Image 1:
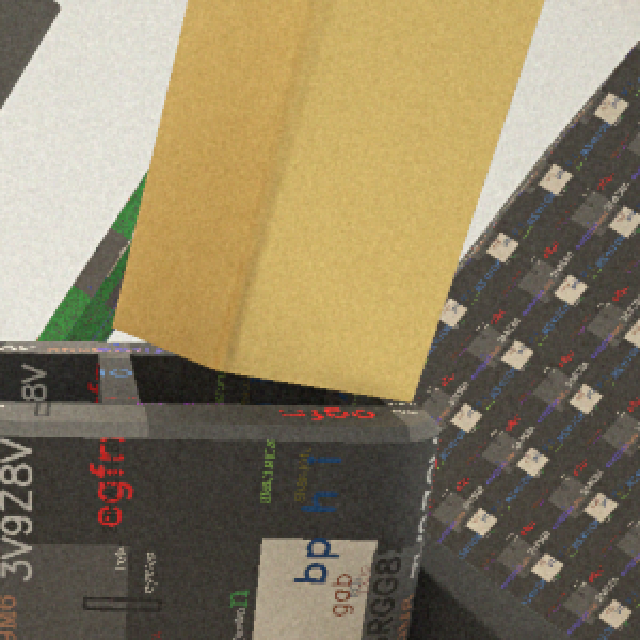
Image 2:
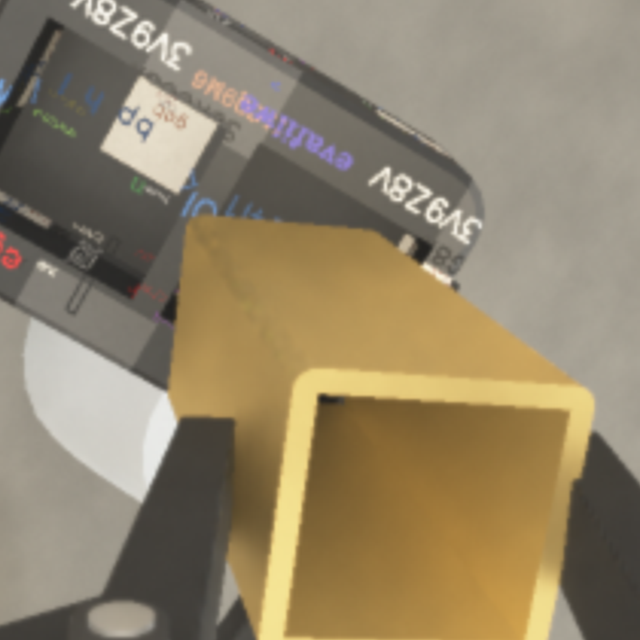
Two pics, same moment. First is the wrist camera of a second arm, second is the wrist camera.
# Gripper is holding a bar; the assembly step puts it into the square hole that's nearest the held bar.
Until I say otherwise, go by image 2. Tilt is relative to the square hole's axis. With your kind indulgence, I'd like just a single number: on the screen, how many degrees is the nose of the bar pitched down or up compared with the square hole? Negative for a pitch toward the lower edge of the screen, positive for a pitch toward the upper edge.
+2°
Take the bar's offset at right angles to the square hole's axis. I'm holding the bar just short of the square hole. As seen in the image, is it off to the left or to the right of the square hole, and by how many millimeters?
To the left, 3.0 mm
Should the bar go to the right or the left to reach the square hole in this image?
The right
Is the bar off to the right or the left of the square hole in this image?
The left
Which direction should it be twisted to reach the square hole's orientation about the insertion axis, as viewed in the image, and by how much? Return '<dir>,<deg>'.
clockwise,23
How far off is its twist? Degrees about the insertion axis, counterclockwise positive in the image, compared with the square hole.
+23
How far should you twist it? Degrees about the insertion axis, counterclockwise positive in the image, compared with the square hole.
-23
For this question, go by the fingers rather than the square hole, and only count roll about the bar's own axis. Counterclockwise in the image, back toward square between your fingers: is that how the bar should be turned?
Yes
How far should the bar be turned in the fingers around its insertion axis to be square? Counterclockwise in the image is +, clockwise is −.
5°
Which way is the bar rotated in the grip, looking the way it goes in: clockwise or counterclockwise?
clockwise
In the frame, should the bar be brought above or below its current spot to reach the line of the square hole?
Above
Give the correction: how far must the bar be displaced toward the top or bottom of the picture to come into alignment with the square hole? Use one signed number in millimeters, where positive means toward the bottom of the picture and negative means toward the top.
-5.3 mm
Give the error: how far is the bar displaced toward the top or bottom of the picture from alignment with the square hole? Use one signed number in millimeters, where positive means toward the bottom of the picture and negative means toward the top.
+5.3 mm
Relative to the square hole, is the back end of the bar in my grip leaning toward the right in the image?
Yes
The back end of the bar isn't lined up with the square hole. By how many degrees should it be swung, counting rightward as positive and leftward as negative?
-12°
